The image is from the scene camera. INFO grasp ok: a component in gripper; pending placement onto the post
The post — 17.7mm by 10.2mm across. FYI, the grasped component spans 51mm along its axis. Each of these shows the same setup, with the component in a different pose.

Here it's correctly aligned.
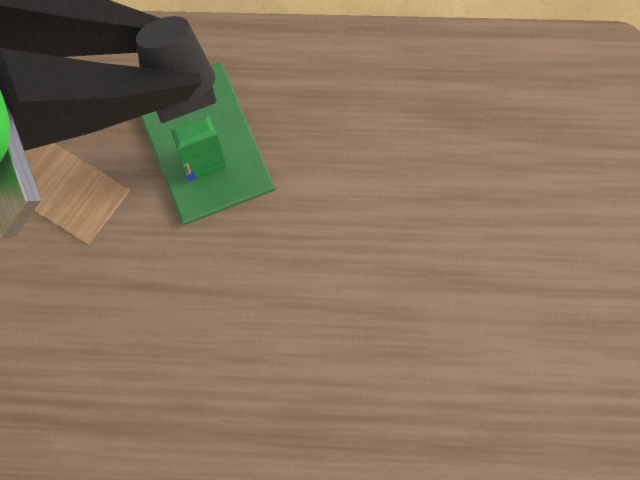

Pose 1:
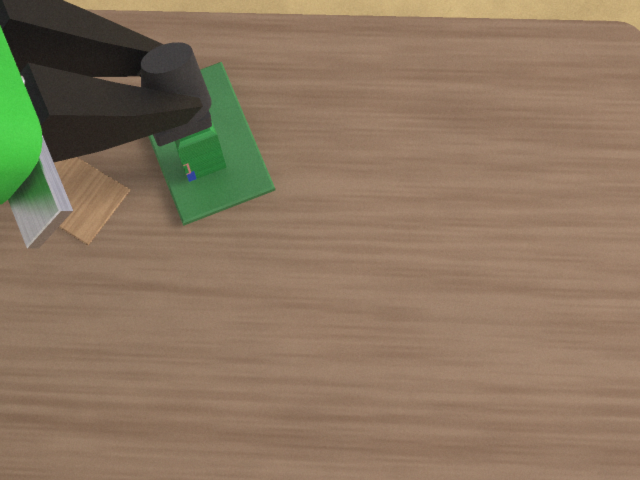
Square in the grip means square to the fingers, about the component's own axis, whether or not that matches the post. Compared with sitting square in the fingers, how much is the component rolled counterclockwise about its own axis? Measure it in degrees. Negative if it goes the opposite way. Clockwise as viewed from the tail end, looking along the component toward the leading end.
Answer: 0

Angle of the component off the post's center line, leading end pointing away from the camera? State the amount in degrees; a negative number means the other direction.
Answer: 0

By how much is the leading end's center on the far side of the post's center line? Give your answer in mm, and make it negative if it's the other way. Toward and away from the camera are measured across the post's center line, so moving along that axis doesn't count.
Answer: -0.1
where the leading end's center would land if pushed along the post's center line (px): (182, 133)

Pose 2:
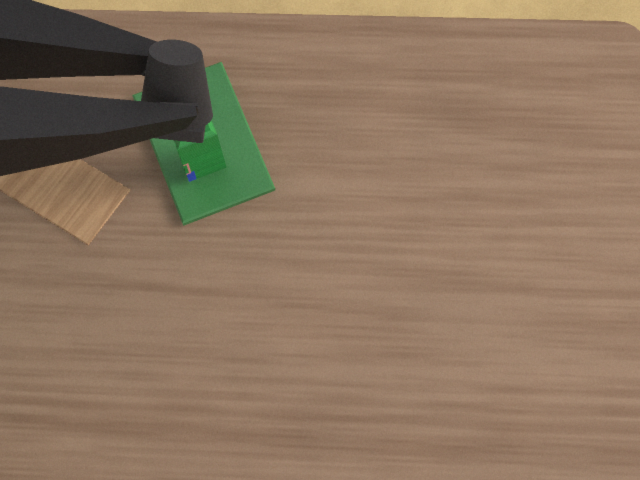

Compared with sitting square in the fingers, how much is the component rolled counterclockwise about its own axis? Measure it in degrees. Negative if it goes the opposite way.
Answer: -17

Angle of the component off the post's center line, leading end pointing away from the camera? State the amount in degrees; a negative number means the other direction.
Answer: -3

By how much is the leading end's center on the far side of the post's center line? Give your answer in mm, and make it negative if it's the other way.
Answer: -0.4
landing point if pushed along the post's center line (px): (180, 134)

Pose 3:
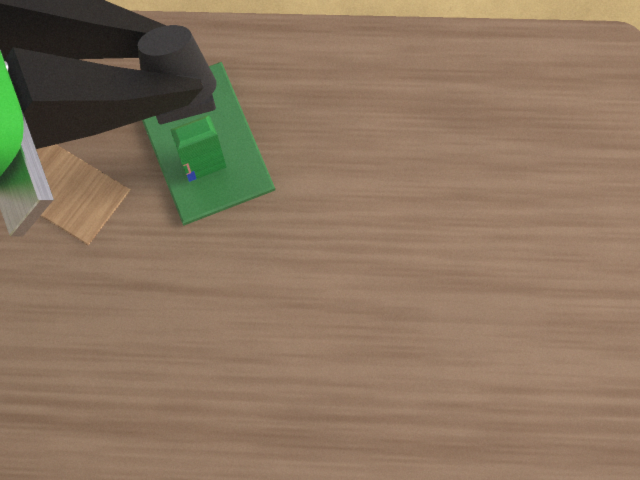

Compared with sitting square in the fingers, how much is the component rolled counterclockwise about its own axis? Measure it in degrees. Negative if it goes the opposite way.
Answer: -6

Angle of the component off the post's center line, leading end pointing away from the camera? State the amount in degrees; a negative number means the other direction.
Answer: 2

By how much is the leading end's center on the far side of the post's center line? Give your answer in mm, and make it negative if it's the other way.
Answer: 1.7
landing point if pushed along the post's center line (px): (191, 126)

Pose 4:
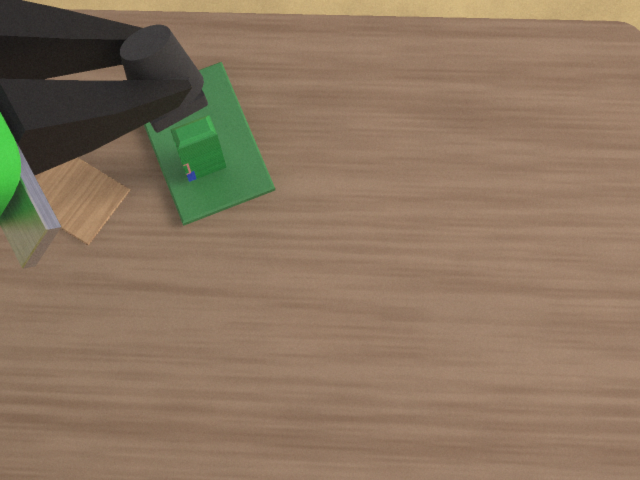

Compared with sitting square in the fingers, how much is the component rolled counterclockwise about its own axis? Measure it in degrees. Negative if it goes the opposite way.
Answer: 0

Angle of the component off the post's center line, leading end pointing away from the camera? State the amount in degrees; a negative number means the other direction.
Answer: 0

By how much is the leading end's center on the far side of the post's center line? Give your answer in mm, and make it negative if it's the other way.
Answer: -2.1
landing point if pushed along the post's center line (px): (184, 137)

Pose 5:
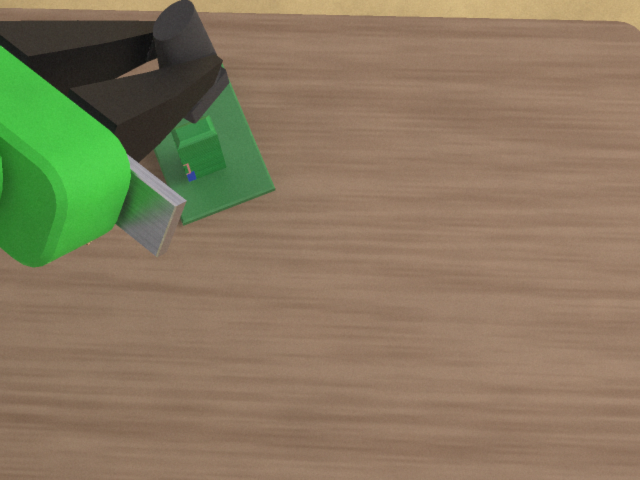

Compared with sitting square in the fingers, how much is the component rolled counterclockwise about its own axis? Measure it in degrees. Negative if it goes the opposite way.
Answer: 5

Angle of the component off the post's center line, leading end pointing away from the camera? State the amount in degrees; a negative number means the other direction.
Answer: -6

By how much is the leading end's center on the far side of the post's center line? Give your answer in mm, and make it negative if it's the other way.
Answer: 1.5
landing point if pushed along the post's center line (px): (205, 122)

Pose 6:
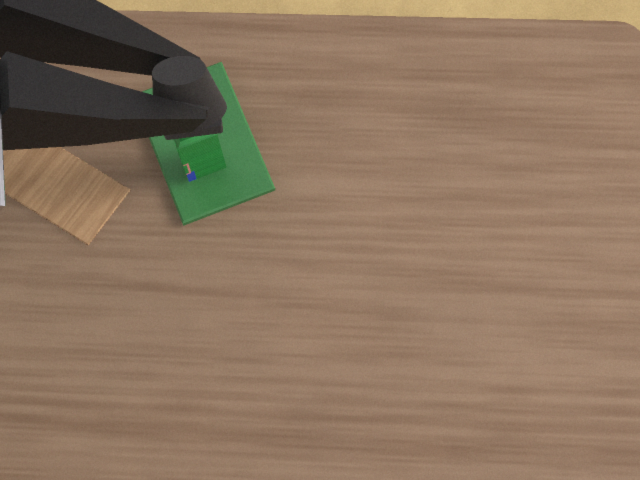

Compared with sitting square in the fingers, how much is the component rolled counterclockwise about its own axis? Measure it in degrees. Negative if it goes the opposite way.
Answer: 0

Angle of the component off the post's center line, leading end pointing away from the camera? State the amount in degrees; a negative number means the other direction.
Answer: 7

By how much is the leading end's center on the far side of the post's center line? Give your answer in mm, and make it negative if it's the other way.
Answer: -1.4
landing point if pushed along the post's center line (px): (196, 131)

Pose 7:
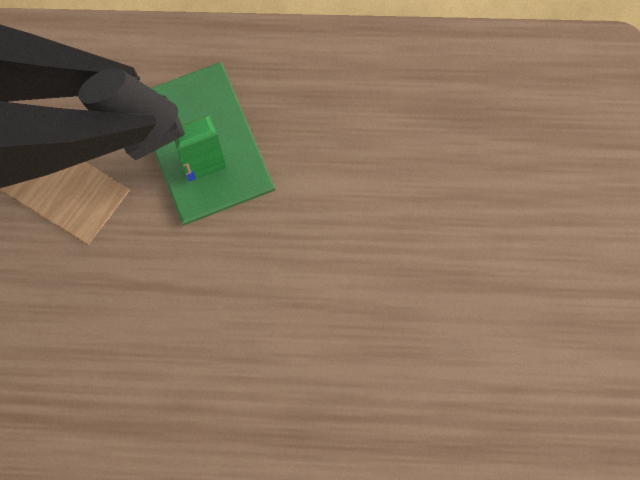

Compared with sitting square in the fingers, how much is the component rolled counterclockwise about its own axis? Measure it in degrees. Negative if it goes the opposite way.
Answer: 0

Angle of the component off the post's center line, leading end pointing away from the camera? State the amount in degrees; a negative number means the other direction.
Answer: 1
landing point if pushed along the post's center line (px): (157, 141)
